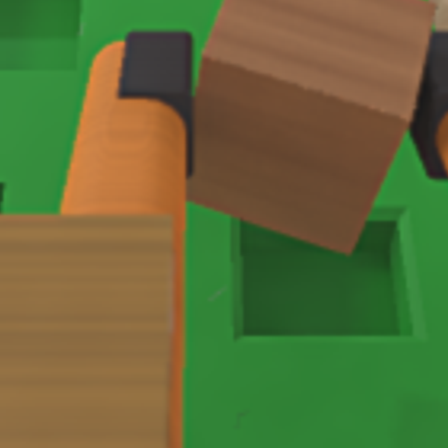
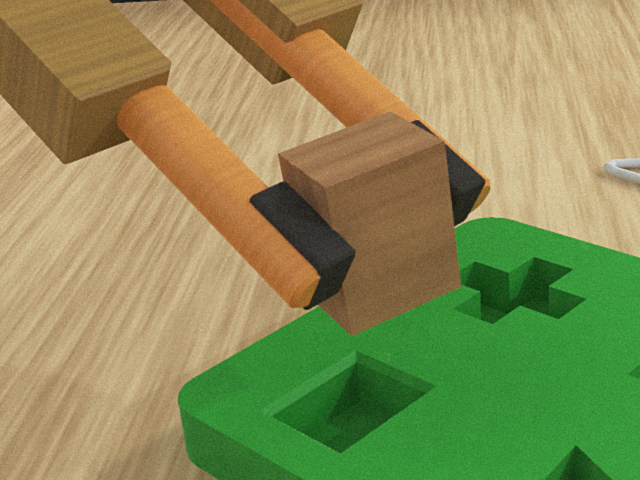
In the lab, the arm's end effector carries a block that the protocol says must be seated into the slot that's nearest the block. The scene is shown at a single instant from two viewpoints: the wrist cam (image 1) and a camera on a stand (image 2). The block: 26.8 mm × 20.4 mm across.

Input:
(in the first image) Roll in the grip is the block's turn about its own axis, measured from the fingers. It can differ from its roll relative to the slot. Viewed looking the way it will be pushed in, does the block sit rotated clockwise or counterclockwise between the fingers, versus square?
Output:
clockwise
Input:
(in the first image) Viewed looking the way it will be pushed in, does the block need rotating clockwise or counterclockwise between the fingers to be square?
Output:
counterclockwise
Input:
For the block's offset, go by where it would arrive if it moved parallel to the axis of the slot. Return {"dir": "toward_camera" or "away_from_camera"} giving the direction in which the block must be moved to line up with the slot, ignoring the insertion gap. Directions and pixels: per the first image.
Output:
{"dir": "toward_camera"}
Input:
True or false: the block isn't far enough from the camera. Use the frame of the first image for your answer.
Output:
False
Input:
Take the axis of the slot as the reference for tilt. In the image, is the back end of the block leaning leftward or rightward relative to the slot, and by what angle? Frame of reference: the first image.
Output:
Rightward, 6°
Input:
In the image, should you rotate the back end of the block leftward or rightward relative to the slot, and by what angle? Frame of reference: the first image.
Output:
Leftward, 6°
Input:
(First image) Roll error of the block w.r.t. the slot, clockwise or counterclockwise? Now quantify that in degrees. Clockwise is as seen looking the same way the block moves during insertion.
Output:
17 degrees clockwise
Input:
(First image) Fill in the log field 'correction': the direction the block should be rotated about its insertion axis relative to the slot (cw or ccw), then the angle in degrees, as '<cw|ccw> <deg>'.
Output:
ccw 17
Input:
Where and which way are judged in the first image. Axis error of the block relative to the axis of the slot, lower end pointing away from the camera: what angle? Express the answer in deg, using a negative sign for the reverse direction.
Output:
-1
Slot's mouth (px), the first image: x=324, y=271
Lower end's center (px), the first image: x=279, y=171
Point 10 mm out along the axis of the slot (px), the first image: x=330, y=242
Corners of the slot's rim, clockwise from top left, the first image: x=240, y=215, x=399, y=215, x=415, y=331, x=243, y=331
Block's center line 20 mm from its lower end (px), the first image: x=303, y=94
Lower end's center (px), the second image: x=382, y=290
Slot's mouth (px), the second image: x=348, y=398
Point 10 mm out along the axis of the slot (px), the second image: x=345, y=360
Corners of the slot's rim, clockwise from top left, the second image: x=270, y=410, x=356, y=355, x=426, y=386, x=339, y=446
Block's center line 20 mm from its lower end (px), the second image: x=369, y=210
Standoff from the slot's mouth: 25 mm
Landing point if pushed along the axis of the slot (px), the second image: x=389, y=386
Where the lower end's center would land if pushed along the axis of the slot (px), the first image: x=270, y=249
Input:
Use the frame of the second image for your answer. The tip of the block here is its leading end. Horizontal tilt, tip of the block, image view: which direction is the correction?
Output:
Left
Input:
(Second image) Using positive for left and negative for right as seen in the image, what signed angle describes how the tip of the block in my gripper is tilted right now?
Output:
-4°
